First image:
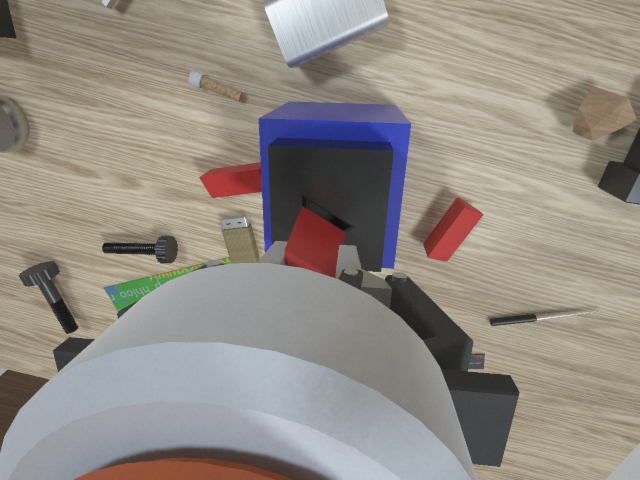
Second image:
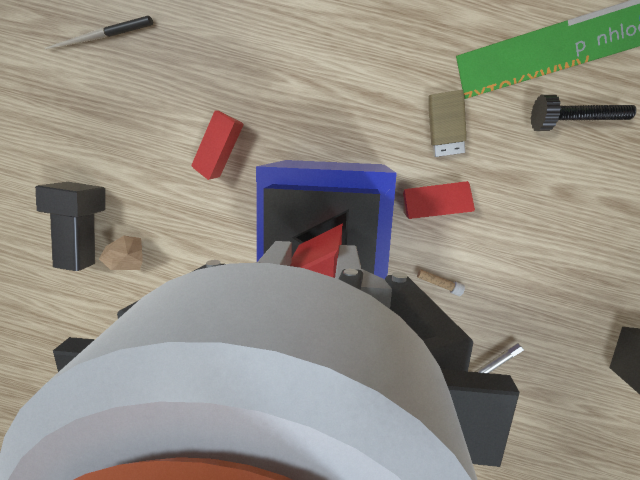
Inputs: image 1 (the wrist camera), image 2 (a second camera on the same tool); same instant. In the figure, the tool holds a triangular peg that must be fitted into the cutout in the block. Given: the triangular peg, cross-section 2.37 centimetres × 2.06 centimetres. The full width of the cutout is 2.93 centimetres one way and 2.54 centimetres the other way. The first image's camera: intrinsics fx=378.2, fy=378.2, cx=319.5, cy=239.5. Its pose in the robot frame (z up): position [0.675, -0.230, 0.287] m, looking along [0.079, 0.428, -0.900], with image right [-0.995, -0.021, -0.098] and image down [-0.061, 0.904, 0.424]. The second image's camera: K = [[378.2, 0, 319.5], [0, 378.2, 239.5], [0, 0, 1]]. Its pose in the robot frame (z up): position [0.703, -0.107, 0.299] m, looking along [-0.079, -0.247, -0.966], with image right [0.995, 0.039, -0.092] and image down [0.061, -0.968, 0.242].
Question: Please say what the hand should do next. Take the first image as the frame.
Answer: Move the triangular peg 1.2 mm to the far side. Then slide it straight in.
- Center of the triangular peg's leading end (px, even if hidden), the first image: (316, 229)
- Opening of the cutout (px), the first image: (318, 225)
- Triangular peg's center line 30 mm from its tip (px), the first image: (308, 258)
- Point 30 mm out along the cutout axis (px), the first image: (311, 252)
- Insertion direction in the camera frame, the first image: [0.10, -0.42, 0.90]
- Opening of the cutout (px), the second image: (328, 239)
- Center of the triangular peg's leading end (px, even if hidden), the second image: (327, 246)
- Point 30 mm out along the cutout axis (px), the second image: (323, 256)
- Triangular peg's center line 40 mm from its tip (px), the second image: (319, 272)
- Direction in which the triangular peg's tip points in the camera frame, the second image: [0.09, -0.24, 0.97]
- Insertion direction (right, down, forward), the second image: [0.09, -0.24, 0.97]
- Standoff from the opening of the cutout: 7.6 mm
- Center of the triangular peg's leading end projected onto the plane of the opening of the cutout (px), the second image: (328, 242)
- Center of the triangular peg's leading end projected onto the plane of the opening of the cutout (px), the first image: (318, 223)
